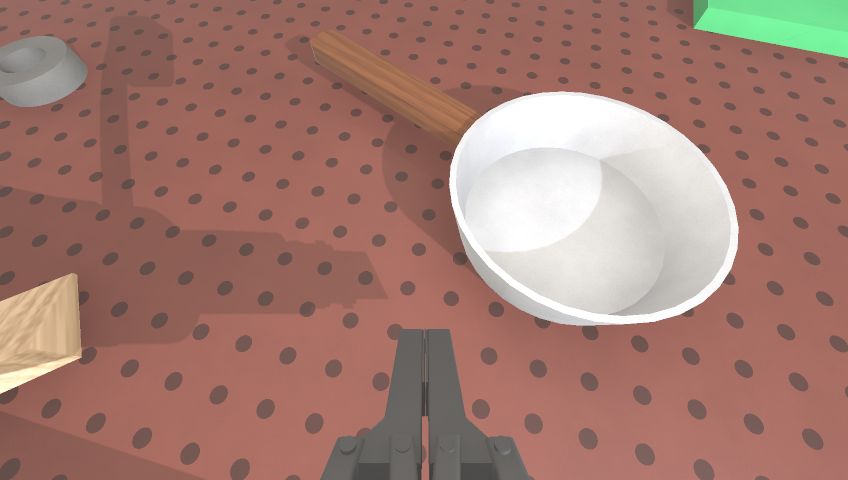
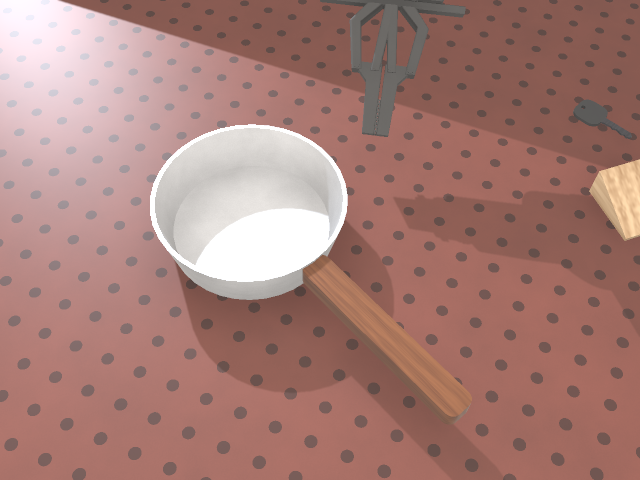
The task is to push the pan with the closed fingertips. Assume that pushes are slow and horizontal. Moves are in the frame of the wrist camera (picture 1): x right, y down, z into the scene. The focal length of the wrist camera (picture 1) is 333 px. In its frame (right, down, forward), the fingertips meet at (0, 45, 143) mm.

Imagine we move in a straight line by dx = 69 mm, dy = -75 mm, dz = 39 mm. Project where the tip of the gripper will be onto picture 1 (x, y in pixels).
(550, 185)

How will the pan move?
It slides along with almost no turn.

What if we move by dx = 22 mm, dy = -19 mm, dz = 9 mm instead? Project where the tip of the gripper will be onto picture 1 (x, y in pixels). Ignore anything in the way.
(472, 297)

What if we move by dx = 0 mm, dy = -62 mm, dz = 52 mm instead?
(424, 210)

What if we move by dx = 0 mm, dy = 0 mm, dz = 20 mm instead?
(424, 332)

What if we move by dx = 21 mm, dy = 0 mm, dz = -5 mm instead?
(475, 349)

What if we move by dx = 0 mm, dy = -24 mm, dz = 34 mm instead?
(424, 280)

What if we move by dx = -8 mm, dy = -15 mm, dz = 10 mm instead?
(408, 304)
